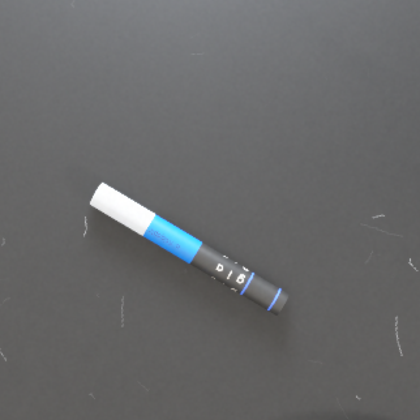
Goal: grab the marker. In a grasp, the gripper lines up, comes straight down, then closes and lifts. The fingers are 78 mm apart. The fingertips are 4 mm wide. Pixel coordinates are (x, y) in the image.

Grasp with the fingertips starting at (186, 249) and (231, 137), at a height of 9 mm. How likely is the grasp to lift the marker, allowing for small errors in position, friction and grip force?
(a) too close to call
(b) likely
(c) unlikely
c
